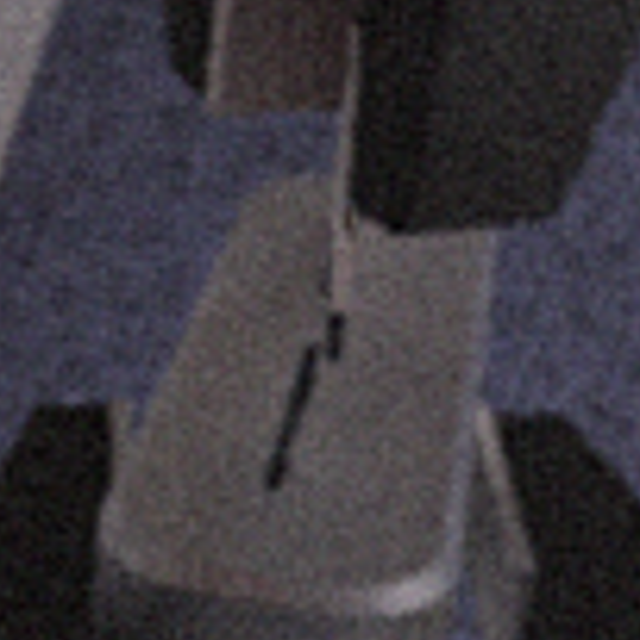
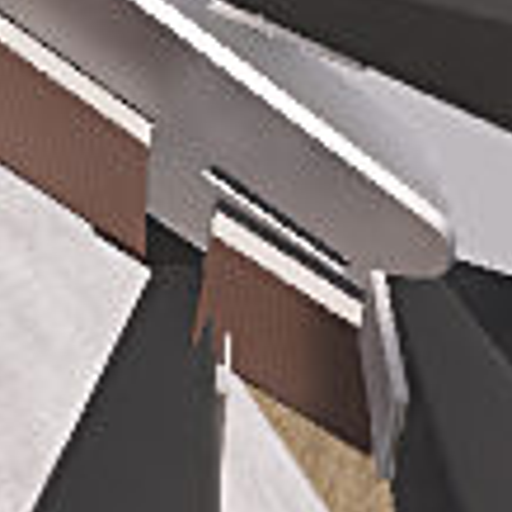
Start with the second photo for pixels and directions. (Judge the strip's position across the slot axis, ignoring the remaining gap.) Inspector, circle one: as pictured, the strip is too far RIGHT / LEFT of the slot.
Right
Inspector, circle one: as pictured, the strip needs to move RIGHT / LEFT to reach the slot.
Left
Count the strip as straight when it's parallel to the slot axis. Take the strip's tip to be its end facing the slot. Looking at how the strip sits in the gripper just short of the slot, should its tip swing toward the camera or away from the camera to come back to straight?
Its tip should swing 5° toward the camera.
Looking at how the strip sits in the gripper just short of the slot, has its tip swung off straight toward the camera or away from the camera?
Its tip has swung 5° away from the camera.
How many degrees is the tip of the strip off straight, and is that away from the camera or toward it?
5°, away from the camera
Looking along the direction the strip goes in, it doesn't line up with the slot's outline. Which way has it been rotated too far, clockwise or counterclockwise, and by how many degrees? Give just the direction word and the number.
counterclockwise 6
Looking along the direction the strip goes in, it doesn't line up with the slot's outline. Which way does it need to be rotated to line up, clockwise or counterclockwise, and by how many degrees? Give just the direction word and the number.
clockwise 6
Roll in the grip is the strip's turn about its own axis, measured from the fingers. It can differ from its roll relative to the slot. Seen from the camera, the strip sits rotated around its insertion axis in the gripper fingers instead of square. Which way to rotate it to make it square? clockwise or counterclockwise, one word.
counterclockwise
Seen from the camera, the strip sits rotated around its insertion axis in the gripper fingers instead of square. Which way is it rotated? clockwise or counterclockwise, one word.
clockwise
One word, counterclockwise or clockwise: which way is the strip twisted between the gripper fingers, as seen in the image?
clockwise
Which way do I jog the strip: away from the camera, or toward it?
away
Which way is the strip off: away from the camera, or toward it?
toward
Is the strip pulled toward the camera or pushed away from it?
pulled
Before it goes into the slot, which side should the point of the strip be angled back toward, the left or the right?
It should be angled back toward the left.
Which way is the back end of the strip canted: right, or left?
It's canted left.
